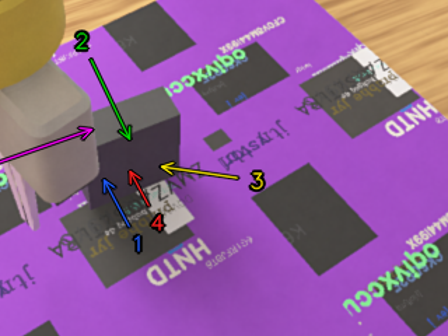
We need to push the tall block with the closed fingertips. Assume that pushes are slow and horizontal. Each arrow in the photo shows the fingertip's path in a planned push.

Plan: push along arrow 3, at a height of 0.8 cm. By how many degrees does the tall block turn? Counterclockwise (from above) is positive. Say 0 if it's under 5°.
10
